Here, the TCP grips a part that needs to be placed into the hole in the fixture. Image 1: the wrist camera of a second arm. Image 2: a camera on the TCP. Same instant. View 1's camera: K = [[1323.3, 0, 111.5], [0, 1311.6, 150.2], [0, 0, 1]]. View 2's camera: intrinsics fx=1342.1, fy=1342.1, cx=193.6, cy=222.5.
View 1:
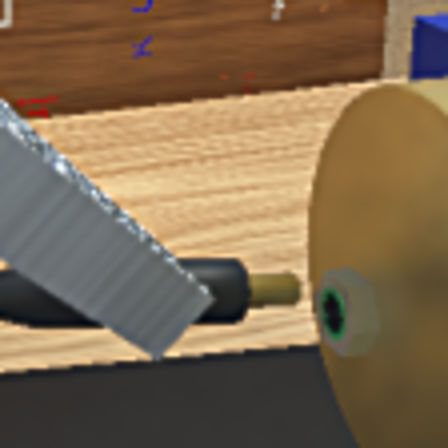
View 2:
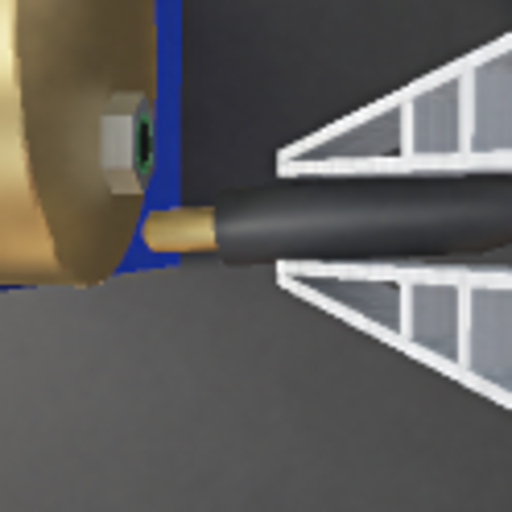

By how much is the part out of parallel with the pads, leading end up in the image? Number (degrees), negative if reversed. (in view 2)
-4
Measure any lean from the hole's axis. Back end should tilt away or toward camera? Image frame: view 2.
away
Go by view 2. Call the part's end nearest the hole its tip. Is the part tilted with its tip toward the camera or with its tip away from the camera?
It's tilted 9° with its tip away from the camera.
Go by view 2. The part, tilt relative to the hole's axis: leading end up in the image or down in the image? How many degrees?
Down, 4°
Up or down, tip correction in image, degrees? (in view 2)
Up 4°
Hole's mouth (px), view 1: (333, 314)
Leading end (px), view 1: (296, 289)
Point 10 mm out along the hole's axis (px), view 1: (271, 323)
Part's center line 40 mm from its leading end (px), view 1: (57, 294)
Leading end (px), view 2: (148, 232)
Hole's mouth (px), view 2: (143, 143)
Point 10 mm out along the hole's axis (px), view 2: (218, 143)
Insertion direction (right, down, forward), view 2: [-0.98, -0.01, 0.22]
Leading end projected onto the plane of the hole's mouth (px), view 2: (145, 232)
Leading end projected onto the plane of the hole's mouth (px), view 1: (298, 289)
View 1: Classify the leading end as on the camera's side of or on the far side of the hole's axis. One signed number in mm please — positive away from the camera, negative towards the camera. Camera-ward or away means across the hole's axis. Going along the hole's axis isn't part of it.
11
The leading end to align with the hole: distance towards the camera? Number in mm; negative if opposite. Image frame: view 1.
11
